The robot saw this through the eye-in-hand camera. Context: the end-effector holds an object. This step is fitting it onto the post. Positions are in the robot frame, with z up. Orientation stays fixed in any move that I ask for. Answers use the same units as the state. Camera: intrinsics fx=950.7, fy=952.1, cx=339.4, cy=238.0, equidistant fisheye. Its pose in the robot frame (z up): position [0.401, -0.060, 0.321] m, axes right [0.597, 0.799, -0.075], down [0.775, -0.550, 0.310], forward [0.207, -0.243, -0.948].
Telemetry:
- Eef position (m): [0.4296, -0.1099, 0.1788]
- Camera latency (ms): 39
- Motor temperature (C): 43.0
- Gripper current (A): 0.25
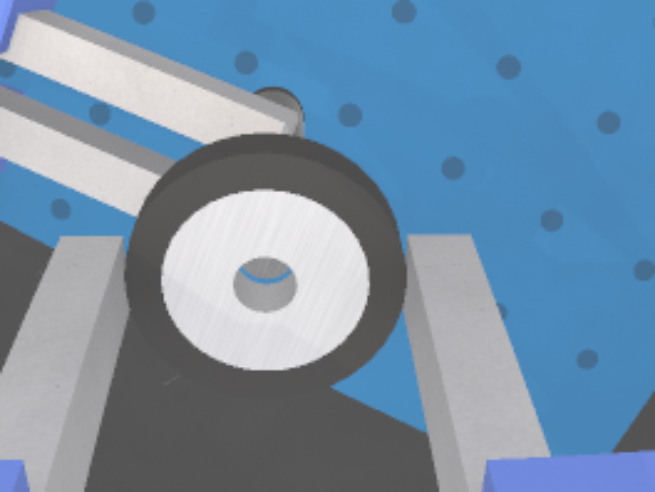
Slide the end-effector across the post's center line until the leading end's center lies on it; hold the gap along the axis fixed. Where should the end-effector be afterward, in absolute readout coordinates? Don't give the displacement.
[0.4296, -0.1099, 0.1788]
